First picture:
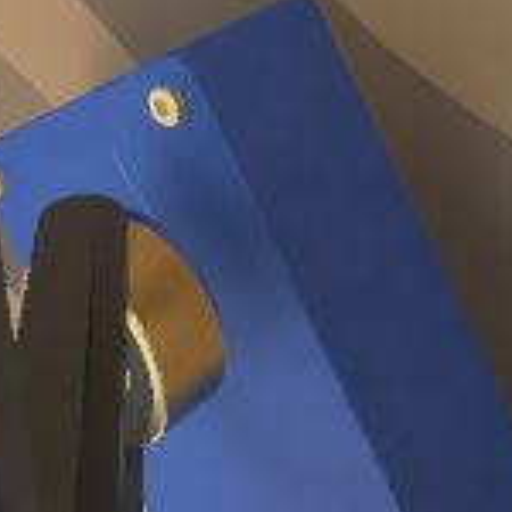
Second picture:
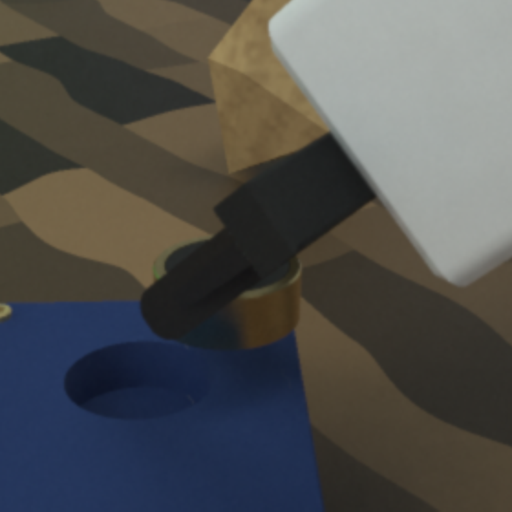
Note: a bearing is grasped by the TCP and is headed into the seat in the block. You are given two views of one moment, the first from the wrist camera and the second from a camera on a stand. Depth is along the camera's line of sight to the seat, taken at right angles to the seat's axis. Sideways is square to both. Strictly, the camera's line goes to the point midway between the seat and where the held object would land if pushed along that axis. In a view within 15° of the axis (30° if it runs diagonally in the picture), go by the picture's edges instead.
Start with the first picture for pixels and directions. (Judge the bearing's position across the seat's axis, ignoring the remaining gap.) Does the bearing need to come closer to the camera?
No.

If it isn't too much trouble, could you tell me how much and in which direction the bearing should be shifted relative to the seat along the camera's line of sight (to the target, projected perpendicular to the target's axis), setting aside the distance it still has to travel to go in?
14.1 mm away from the camera
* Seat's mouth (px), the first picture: (152, 291)
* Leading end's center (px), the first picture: (148, 311)
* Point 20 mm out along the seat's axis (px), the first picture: (33, 371)
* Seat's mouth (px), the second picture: (139, 378)
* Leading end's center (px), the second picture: (226, 314)
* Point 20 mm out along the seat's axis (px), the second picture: (138, 267)
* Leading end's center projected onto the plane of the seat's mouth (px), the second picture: (225, 371)
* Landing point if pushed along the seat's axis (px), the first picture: (210, 268)

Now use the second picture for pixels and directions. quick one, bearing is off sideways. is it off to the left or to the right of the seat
to the right

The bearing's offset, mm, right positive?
14.1 mm
